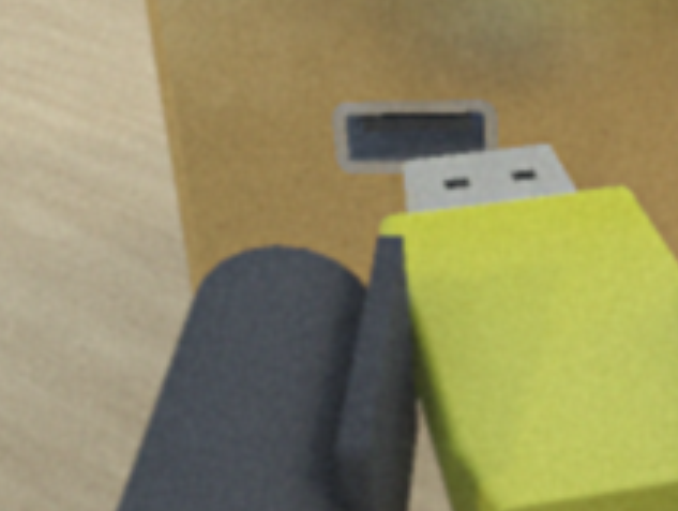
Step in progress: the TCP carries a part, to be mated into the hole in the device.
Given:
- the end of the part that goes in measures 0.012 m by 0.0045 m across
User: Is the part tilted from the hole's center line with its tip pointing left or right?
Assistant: Left
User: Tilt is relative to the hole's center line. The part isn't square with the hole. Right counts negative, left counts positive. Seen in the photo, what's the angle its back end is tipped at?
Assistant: -12°
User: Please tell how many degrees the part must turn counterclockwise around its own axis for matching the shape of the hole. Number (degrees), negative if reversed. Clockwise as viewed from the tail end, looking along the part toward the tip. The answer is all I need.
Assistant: 0
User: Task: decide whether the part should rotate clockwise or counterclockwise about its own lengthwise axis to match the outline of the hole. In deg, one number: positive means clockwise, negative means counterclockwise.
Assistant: 0
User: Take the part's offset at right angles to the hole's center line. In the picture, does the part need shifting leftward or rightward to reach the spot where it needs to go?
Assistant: It needs shifting leftward.
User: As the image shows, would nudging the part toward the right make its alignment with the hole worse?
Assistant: Yes
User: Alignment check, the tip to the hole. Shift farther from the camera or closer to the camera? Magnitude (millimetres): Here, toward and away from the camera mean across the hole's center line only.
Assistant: Farther, 4.0 mm
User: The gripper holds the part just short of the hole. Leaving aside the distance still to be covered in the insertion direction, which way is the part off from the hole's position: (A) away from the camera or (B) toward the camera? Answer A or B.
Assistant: B
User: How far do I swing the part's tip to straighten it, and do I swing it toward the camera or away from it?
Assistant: 6°, toward the camera
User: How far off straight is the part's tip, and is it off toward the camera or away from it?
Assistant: 6°, away from the camera
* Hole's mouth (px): (416, 137)
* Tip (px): (478, 176)
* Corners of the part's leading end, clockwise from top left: (402, 160), (549, 142), (551, 192), (407, 211)
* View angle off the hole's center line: 27°
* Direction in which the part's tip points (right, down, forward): [-0.24, -0.43, 0.87]
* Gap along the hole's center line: 13.2 mm
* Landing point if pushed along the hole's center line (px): (484, 105)
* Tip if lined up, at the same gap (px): (404, 210)
